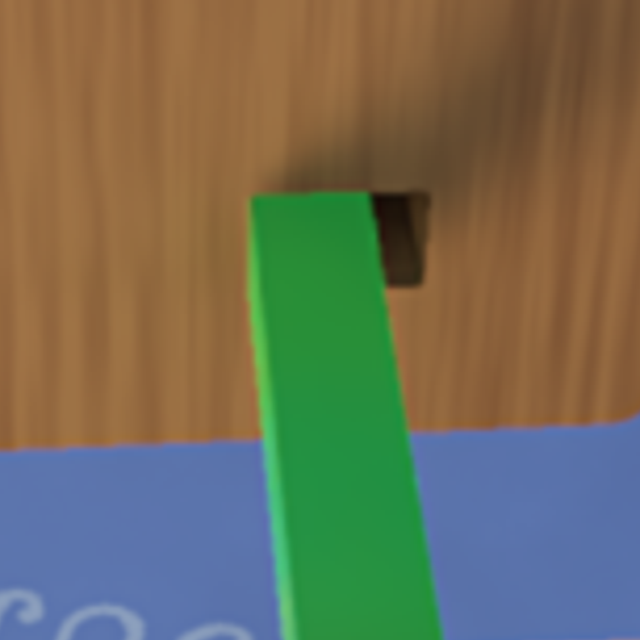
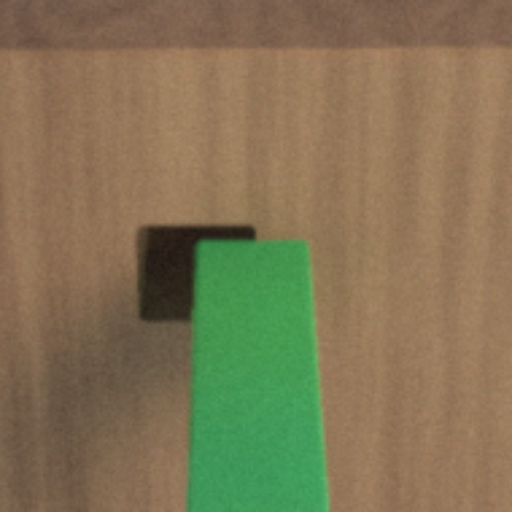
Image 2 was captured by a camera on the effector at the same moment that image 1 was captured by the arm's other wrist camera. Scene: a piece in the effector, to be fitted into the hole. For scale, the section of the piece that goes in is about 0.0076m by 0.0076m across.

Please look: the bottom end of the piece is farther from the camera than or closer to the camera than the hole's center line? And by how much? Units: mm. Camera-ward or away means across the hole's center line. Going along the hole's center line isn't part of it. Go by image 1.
1.4 mm closer
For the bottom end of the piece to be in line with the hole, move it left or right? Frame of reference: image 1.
Right
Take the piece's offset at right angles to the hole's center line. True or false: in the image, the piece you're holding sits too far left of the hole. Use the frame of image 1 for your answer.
True
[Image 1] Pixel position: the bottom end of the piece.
(307,237)
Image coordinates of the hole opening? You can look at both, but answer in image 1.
(365,241)
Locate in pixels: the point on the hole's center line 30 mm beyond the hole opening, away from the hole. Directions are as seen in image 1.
(435,613)
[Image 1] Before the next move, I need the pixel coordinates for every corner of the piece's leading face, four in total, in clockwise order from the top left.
(249,193), (369,189), (364,280), (247,284)
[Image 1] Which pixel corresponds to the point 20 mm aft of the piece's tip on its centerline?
(339,474)
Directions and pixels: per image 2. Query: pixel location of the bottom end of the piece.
(252,285)
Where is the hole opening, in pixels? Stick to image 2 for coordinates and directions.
(196,274)
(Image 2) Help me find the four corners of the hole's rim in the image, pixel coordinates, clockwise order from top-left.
(135,225), (255,224), (256,321), (139,322)
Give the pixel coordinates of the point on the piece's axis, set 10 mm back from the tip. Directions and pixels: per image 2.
(254,400)
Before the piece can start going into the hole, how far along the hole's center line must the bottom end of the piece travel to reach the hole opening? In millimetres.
0.2 mm
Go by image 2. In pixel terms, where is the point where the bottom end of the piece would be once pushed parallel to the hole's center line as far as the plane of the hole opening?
(252,282)
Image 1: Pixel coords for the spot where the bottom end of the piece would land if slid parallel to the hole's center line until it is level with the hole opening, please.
(307,235)
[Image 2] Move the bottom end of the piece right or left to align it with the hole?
Left
